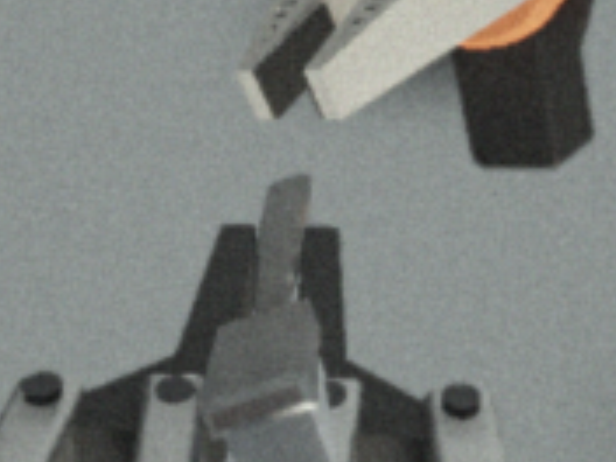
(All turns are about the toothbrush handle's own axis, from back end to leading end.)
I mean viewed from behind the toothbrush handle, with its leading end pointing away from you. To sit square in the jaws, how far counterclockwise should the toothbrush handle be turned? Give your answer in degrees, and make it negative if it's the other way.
-20
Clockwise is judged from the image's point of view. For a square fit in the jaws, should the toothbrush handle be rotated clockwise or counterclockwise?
Clockwise
